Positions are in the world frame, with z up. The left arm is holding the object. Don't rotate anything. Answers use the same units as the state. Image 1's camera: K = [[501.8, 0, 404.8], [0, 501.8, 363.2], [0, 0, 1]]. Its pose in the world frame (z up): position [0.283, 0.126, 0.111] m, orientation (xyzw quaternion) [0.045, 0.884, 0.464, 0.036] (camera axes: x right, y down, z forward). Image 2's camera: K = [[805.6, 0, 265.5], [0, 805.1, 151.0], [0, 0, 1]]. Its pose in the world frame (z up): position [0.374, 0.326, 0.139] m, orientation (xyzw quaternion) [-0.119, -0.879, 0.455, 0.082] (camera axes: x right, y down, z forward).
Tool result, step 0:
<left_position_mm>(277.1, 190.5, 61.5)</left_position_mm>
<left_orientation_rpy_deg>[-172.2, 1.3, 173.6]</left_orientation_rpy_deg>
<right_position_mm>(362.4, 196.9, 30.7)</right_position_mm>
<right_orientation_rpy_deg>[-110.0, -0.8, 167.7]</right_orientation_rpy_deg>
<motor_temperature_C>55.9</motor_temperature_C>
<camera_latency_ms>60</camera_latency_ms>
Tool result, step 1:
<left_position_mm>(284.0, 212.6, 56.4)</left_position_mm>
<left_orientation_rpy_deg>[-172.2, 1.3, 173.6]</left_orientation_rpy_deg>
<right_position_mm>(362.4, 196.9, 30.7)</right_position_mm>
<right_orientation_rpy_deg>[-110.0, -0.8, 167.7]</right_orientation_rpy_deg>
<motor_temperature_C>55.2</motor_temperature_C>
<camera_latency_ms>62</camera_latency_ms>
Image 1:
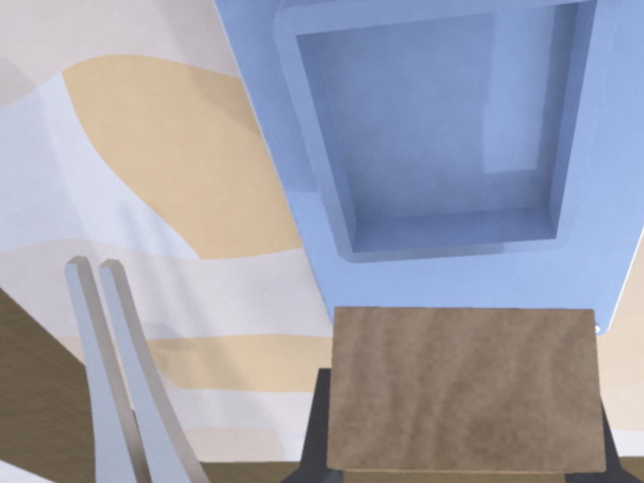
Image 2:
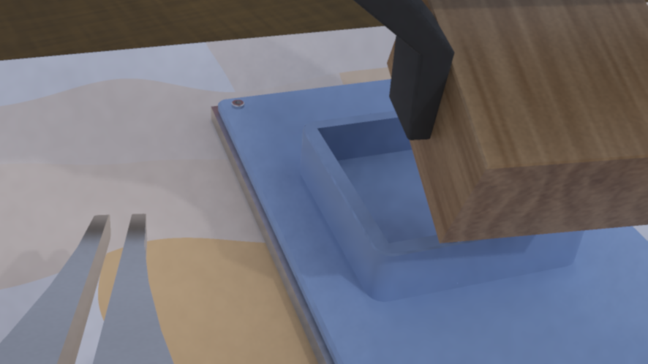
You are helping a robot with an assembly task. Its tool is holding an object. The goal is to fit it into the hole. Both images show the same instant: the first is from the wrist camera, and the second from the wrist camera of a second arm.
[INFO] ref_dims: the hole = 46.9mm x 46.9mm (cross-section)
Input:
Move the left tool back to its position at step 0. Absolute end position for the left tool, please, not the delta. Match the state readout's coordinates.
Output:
(277.1, 190.5, 61.5)
